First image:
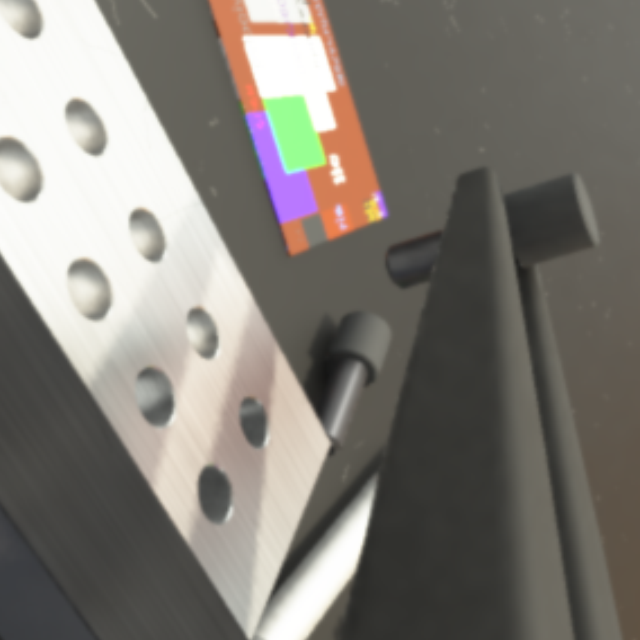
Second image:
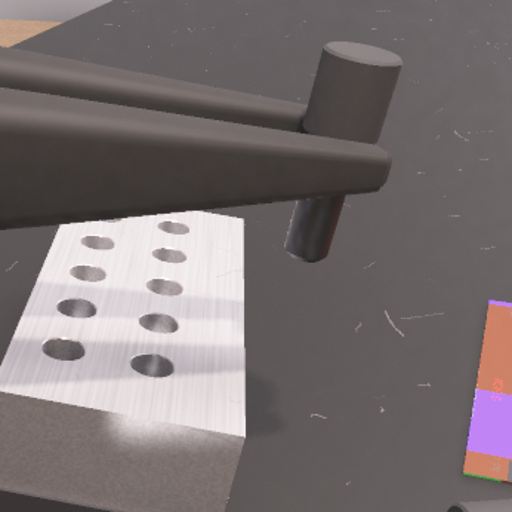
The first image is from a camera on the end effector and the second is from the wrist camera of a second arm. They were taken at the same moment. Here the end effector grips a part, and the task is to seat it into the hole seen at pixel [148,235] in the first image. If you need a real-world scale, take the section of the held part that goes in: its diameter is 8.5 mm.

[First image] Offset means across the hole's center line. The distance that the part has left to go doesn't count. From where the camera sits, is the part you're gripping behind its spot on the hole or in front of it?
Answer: Behind

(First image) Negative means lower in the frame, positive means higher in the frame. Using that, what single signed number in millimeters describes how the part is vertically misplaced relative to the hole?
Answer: -18 mm

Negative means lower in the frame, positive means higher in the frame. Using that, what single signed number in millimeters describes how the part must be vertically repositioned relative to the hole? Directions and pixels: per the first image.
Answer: +18 mm
